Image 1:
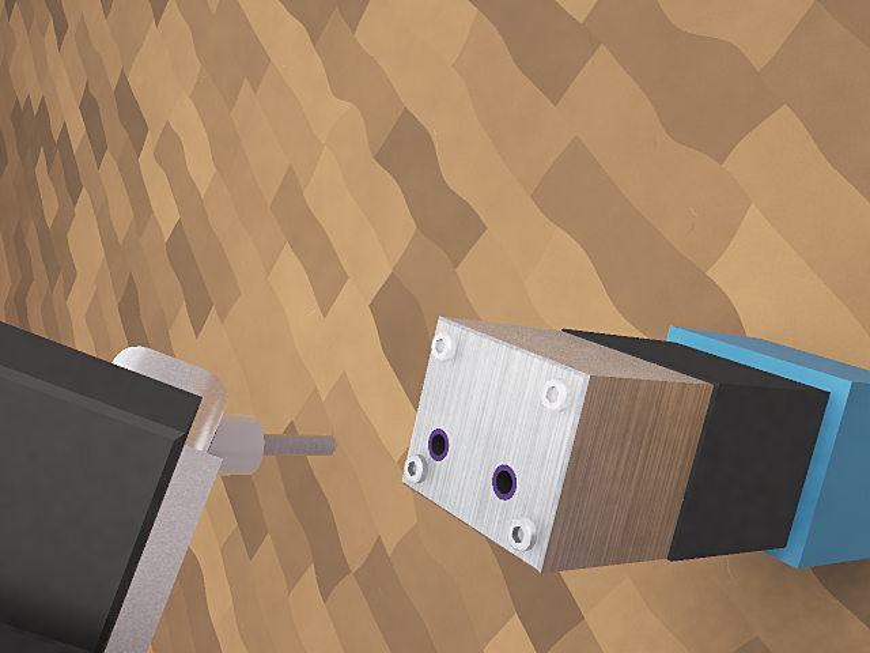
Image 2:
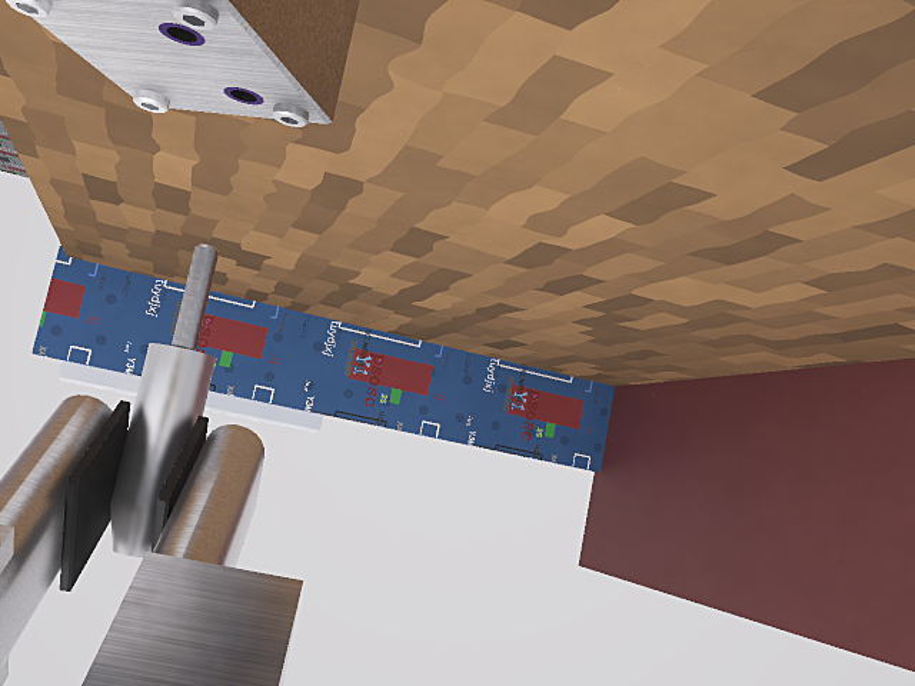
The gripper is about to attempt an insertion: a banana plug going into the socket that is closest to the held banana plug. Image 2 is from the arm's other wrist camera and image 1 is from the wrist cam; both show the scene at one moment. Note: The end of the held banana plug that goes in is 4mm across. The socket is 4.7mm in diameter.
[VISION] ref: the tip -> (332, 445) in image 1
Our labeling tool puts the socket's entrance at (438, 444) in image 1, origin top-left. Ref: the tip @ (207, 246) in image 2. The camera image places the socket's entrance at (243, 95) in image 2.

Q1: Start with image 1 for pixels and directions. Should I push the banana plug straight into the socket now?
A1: Yes. It's lined up and straight, so guide it straight in.

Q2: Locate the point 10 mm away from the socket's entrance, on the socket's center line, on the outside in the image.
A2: (401, 444)

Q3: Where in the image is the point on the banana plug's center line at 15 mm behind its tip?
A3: (264, 444)

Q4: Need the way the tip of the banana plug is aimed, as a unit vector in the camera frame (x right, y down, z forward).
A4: [0.77, 0.09, 0.63]

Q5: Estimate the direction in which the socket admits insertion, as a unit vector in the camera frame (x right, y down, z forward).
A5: [0.77, 0.08, 0.63]

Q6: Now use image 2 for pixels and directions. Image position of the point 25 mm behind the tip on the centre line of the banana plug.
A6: (173, 392)

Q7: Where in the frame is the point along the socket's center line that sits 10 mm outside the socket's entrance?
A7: (230, 150)

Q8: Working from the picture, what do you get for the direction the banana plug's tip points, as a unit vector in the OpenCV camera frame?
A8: [0.19, -0.97, 0.14]

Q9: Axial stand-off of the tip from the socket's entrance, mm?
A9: 27.1 mm

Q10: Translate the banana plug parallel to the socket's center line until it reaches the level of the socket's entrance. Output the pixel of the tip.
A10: (243, 95)

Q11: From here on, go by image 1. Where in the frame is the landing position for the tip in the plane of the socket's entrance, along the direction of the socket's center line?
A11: (439, 445)

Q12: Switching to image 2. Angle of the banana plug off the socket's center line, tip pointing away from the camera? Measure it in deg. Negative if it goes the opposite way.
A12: 0
